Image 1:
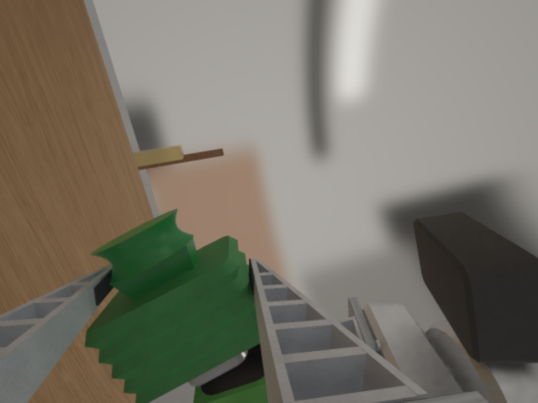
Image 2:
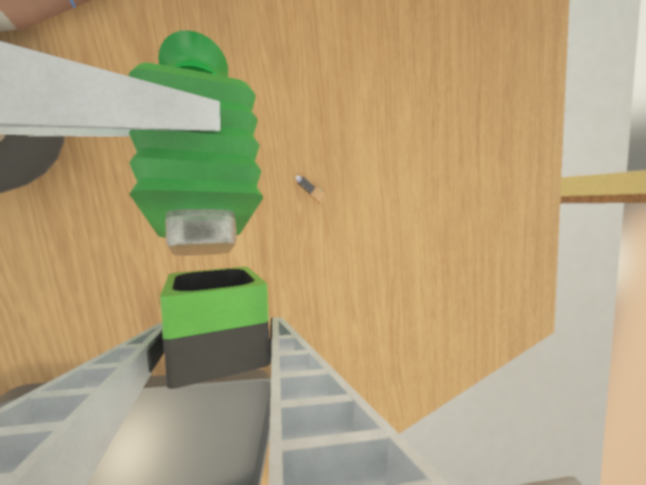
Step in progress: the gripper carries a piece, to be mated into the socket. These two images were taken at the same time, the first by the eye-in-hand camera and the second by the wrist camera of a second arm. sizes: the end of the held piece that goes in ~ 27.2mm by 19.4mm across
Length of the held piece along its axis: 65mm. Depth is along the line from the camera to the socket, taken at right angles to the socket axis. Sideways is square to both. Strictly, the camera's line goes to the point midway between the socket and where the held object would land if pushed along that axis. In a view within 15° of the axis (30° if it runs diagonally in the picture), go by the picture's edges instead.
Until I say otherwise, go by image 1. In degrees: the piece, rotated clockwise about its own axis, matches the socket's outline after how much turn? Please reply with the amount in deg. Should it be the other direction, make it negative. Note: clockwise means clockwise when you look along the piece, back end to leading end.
-0.8
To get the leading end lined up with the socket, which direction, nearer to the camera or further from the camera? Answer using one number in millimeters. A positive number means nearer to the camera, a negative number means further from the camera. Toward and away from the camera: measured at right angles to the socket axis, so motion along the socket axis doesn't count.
-1.4
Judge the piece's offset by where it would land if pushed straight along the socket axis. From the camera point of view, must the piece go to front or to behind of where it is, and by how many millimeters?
To behind, 1.4 mm
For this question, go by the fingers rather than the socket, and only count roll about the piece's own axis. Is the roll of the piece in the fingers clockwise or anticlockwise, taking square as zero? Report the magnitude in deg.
clockwise, 0.2°
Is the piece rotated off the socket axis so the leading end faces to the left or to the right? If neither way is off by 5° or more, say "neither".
right
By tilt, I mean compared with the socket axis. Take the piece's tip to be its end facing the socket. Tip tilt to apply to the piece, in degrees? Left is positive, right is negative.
+13.5°
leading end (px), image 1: [220, 356]
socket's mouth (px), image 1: [235, 363]
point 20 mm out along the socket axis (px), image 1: [224, 327]
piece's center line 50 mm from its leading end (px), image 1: [158, 263]
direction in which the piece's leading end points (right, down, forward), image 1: [0.43, 0.87, 0.24]
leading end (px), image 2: [203, 249]
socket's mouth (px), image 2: [213, 278]
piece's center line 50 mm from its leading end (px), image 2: [196, 108]
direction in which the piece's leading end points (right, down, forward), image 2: [0.10, 0.98, -0.14]
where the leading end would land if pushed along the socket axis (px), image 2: [204, 276]
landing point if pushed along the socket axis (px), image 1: [225, 371]
